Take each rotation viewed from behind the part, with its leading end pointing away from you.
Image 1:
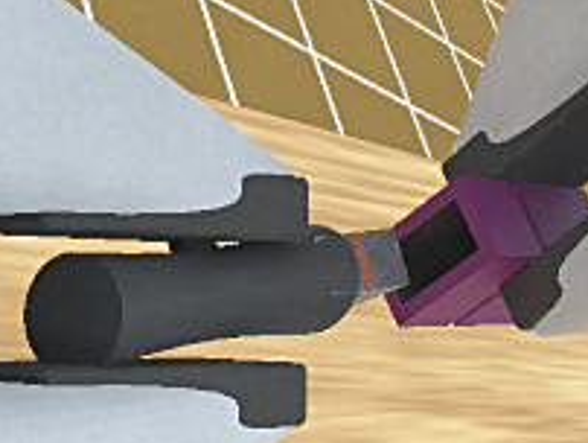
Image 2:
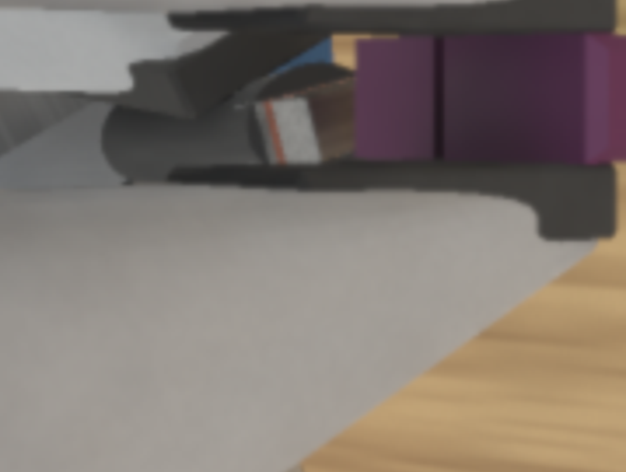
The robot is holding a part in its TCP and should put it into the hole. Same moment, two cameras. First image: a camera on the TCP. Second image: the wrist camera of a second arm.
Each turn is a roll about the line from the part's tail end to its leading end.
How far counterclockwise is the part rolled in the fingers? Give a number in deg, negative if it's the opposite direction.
17
